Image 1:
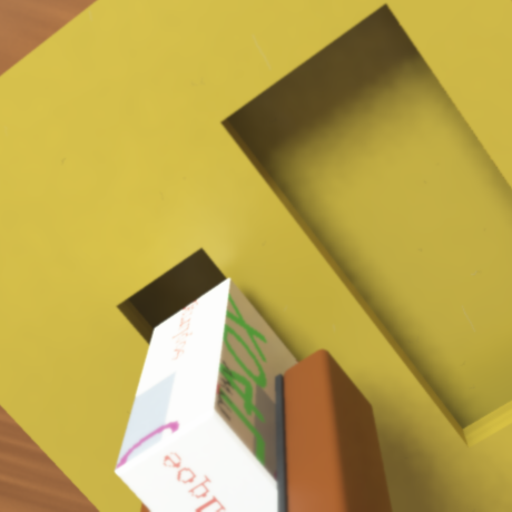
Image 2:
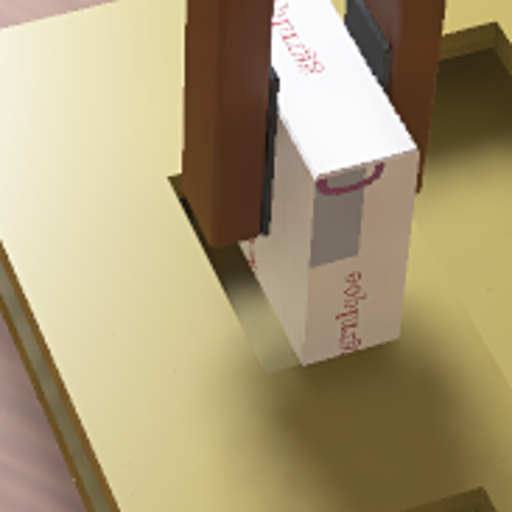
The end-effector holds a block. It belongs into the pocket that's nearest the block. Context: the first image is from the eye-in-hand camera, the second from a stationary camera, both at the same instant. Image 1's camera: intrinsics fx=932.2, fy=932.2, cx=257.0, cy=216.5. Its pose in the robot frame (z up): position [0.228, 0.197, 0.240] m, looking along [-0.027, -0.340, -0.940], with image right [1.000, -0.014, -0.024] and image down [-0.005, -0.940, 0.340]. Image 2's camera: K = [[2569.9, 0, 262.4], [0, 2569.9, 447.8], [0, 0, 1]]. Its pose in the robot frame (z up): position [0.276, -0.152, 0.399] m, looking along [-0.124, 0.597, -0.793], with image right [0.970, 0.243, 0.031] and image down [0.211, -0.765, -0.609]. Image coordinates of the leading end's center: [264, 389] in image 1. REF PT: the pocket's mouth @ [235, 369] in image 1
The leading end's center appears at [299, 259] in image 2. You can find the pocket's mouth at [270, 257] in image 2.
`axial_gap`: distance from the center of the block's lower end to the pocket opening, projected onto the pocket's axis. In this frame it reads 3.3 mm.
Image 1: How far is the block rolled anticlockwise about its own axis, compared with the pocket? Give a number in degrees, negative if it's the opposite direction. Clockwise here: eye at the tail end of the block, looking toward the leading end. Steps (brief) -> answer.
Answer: Across its leading end, its midline runs from [230, 411] to [299, 367]
Matched to the pocket, that would run from [230, 411] to [299, 367]
So it's rolled about 0°
Answer: 0

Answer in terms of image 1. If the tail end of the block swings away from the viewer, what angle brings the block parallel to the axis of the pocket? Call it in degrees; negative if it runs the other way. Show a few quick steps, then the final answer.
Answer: If it were straight, the block would be seen about 30° from end-on
It's seen about 30° from end-on
Its tail end leans 30 - 30 = 0°
Answer: 0

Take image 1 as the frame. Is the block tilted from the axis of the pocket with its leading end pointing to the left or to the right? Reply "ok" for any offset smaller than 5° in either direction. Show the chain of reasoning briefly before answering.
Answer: Leading end at [264, 389]
30 mm back along its center line: [261, 496]
If it were straight, that would be at [261, 496]
The difference has a component of 0.0 px to the right
At about 6.94 px/mm, that's 0.0 / 6.94 = 0.0 mm
Its tail end leans asin(0.0 / 30) = 0° that way
Answer: ok

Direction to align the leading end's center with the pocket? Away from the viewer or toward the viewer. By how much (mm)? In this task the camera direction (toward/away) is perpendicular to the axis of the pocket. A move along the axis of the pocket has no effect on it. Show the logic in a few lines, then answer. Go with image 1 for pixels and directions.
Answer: Image 1: leading end at [264, 389], pocket at [235, 369]
Image 2: leading end at [299, 259], pocket at [270, 257]
Let g be the gap along the axis, d the offset away from image 1's camera, and s the offset to the right in image 1
s ≈ 5.4 mm
In image 1 it looks 2.9 mm out along the axis: 0.49 g + 0.87 d - 0.03 s = 2.9
In image 2 it looks 0.0 mm out along the axis: 0.67 g - 0.72 d - 0.2 s = 0.0
Solving: g = 3.4 mm, d = 1.6 mm
Answer: 1.6 mm toward
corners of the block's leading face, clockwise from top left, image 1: [159, 327], [229, 280], [365, 448], [297, 489]
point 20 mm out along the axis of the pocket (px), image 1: [229, 433]
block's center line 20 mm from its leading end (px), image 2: [305, 170]
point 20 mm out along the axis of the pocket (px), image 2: [274, 170]
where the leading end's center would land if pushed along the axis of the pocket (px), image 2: [299, 273]
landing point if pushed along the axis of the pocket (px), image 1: [265, 379]
